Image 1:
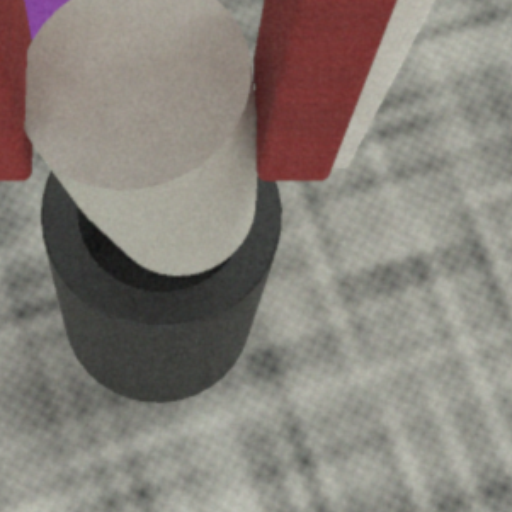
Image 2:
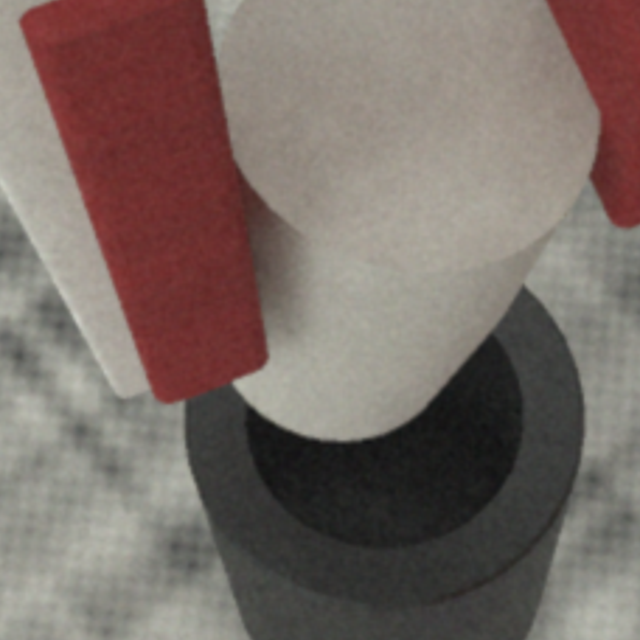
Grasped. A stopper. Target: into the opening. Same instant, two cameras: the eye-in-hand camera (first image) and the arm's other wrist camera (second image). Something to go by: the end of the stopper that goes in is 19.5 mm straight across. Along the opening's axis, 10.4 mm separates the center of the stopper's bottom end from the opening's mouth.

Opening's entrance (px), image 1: [161, 211]
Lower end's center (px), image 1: [182, 206]
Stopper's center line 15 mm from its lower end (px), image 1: [159, 148]
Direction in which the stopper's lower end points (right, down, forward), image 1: [0.18, 0.28, 0.94]
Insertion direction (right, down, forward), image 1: [0.00, 0.27, 0.96]
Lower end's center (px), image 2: [334, 328]
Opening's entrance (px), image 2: [384, 414]
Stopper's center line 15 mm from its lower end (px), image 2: [369, 221]
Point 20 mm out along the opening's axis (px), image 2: [381, 305]
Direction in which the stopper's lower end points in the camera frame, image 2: [-0.17, 0.31, 0.93]
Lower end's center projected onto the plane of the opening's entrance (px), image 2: [339, 383]
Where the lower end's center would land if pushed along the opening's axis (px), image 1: [179, 238]

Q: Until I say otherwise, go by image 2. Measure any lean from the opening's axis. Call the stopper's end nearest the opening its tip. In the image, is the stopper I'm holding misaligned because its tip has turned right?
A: No

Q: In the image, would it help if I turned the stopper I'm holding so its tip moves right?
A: Yes

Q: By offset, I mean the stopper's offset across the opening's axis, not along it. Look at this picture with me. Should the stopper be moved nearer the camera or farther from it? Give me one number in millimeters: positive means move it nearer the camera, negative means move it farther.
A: +2.5 mm

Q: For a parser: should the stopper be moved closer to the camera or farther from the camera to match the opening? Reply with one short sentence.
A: It should be moved closer to the camera.

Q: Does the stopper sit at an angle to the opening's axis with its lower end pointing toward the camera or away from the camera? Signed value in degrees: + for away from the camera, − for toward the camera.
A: -3

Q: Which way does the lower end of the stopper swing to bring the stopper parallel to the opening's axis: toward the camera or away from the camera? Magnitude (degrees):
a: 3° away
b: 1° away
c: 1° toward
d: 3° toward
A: a

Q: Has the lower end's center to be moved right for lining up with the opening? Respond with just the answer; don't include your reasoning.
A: Yes

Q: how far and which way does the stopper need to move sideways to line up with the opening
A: 3.1 mm right

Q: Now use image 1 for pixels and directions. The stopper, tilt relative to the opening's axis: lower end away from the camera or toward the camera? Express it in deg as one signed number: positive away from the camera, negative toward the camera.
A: 0

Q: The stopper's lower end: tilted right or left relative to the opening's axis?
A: Right
